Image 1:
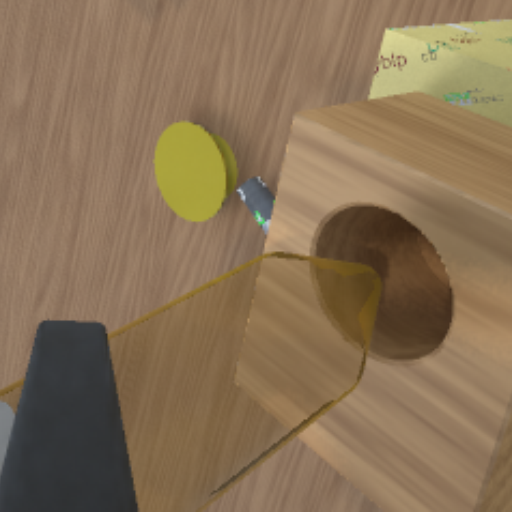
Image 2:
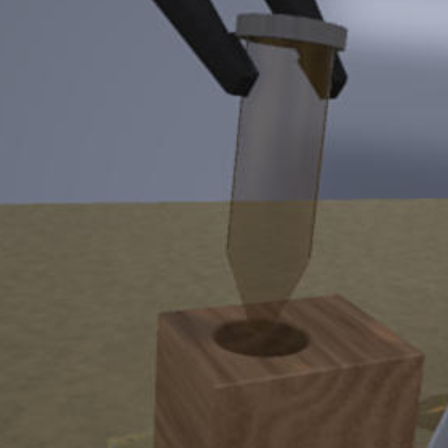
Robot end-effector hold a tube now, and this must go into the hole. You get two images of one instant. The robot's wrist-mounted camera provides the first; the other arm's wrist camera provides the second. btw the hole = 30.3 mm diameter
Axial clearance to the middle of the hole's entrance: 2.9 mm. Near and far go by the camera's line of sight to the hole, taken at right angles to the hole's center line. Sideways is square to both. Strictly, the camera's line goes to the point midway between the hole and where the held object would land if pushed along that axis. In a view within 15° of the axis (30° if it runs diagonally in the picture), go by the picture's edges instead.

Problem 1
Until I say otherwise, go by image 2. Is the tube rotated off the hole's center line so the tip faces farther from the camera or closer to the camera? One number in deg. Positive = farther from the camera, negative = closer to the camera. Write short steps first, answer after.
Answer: If it were straight, the tube would be seen about 67° from end-on
It's seen about 73° from end-on
Its tail end leans 73 - 67 = 6° farther from the camera, so its tip points closer to the camera
Final answer: -6

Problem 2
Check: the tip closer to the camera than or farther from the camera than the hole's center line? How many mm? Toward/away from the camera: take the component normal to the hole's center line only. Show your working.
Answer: Image 2: tip at (260, 328), hole at (261, 335)
Image 1: tip at (366, 280), hole at (376, 282)
Let g be the gap along the axis, d the offset away from image 2's camera, and s the offset to the right in image 2
s ≈ -0.4 mm
In image 2 it looks 2.3 mm out along the axis: 0.92 g + 0.39 d = 2.3
In image 1 it looks -1.0 mm across the axis (down is positive): 0.96 d + 0.27 s = -1.0
Solving: g = 2.9 mm, d = -0.9 mm
Final answer: closer, 0.9 mm

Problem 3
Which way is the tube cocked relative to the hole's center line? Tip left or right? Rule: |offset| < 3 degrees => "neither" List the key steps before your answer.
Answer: Tip at (260, 328)
50 mm back along its center line: (277, 171)
If it were straight, that would be at (271, 173)
The difference has a component of 5.5 px right
At about 3.31 px/mm, that's 5.5 / 3.31 = 1.7 mm
Its tail end leans asin(1.7 / 50) = 2° that way, so its tip points left
Final answer: neither
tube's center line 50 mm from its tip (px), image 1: (201, 387)
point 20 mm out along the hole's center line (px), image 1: (315, 308)
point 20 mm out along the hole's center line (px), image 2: (265, 276)
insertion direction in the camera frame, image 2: [-0.09, 0.97, 0.24]
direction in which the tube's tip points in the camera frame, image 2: [-0.12, 0.98, 0.15]
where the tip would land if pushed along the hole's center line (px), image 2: (260, 336)
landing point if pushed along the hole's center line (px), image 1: (374, 277)
